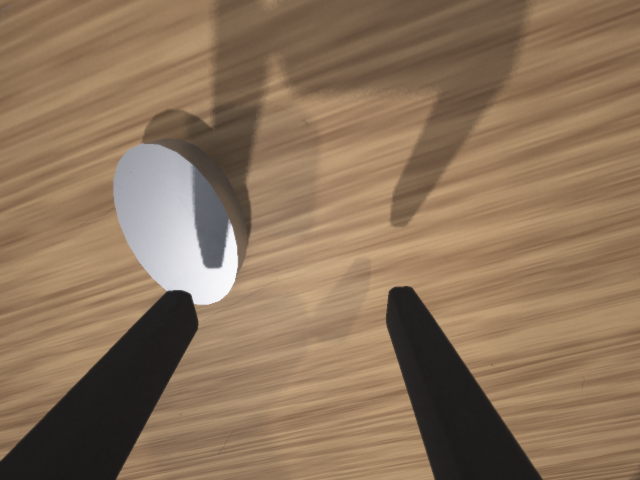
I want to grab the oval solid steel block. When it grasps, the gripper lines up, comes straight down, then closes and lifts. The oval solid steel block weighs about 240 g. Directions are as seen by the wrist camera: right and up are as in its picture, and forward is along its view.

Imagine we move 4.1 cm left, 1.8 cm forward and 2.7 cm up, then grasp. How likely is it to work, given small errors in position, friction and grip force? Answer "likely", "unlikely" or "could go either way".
likely

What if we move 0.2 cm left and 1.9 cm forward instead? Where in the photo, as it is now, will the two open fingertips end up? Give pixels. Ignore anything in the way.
(211, 297) and (369, 294)

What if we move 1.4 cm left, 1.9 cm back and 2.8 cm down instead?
(108, 434) and (349, 430)

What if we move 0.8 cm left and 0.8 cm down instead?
(169, 332) and (360, 329)
